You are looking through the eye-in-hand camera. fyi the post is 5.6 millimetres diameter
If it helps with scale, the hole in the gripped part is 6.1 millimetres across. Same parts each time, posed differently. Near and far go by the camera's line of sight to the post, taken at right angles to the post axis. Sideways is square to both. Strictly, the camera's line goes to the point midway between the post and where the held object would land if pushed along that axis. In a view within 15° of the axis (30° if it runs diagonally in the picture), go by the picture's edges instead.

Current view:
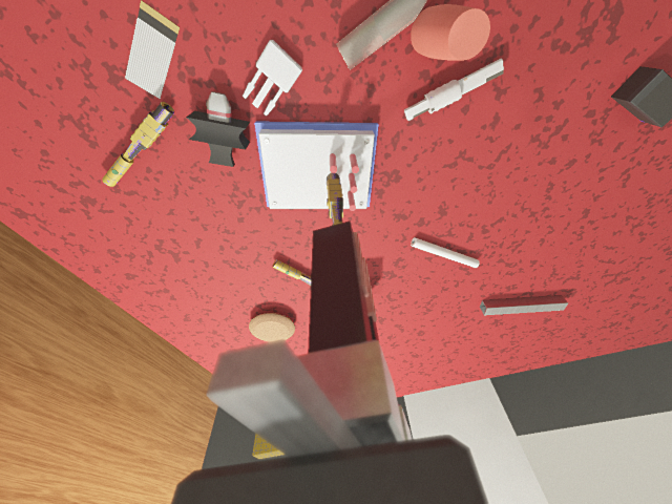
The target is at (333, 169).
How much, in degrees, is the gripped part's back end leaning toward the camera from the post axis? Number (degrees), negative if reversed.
-1
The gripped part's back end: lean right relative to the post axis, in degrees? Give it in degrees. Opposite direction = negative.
+1
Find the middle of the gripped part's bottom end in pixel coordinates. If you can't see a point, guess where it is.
(333, 179)
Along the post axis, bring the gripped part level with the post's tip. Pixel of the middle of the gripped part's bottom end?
(332, 171)
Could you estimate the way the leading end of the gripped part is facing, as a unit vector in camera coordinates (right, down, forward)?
[-0.06, -0.65, 0.76]

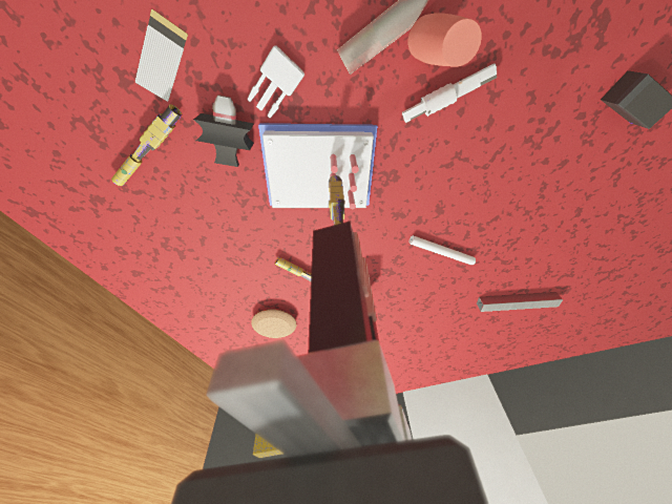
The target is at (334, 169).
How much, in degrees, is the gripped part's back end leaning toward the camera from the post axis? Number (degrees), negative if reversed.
0
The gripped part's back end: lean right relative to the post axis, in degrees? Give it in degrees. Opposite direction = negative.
0
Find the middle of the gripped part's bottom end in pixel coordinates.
(335, 181)
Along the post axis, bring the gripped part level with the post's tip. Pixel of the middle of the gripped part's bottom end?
(334, 169)
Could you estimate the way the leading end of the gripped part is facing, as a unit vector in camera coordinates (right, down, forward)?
[-0.04, -0.63, 0.77]

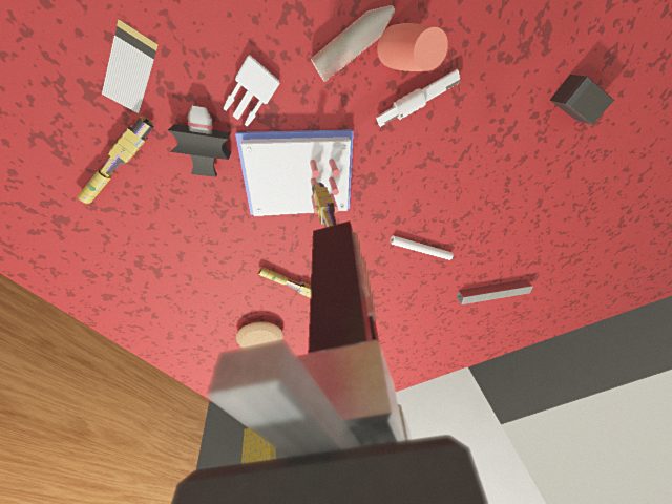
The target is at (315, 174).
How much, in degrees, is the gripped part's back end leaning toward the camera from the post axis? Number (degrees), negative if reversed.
+1
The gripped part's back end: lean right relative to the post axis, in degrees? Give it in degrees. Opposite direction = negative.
+2
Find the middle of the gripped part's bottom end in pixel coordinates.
(318, 188)
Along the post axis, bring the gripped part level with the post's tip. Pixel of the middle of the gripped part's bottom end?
(315, 175)
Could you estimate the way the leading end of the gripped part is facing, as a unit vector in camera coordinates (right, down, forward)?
[-0.19, -0.58, 0.79]

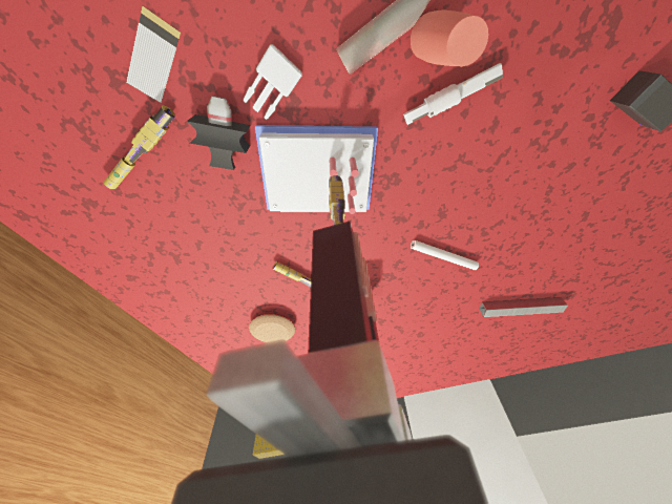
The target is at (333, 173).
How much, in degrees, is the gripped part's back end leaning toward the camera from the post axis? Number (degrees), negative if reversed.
0
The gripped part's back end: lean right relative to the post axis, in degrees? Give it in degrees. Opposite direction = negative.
0
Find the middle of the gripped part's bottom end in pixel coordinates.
(335, 181)
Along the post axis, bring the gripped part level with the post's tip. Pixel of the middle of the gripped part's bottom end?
(335, 174)
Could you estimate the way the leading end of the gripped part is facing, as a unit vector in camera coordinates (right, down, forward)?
[-0.04, -0.63, 0.77]

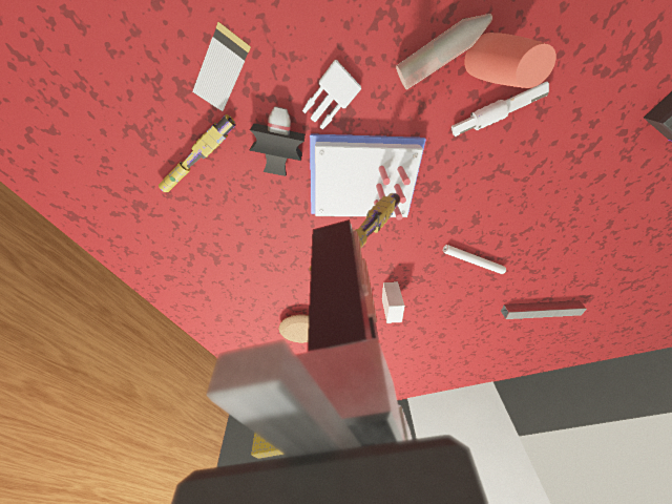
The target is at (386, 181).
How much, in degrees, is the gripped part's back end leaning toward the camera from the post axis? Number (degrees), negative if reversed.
+20
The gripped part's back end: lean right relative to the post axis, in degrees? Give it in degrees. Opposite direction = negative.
-24
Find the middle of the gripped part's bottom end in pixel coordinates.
(393, 199)
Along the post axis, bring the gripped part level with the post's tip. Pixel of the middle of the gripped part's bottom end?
(386, 181)
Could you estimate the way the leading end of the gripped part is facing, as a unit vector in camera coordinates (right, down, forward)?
[0.47, -0.48, 0.74]

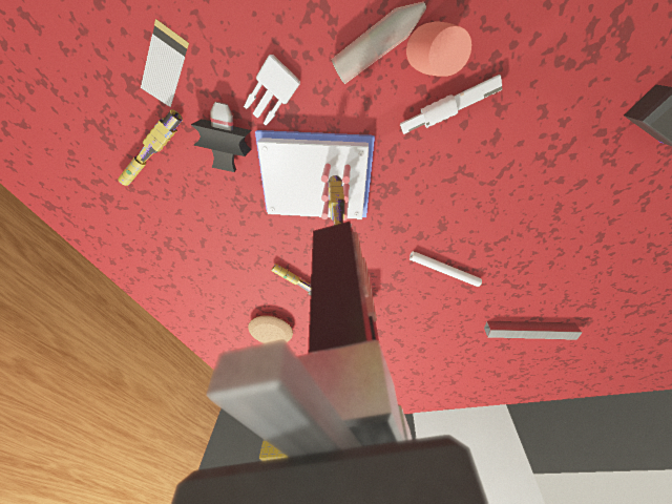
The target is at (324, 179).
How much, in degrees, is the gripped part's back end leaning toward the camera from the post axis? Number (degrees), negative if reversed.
0
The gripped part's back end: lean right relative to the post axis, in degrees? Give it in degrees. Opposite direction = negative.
+6
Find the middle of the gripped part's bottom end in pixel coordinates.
(335, 181)
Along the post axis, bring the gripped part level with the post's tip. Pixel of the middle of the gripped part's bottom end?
(336, 175)
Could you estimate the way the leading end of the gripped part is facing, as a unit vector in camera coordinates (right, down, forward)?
[-0.04, -0.63, 0.77]

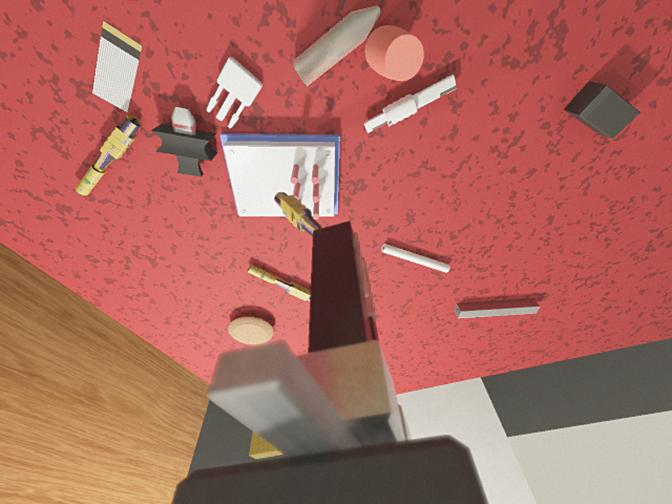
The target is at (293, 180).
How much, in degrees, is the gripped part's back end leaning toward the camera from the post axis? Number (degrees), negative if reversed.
+14
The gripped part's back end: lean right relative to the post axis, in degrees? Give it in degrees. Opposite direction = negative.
+25
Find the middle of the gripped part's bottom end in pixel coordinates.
(280, 198)
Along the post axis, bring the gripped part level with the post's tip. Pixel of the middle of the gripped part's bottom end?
(284, 181)
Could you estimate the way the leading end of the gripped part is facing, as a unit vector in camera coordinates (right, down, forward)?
[-0.51, -0.48, 0.72]
